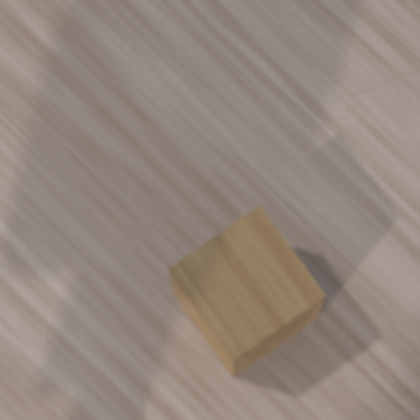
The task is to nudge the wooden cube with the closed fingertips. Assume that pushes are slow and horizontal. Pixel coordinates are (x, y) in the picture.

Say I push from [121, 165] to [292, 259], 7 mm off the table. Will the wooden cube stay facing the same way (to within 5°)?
No.
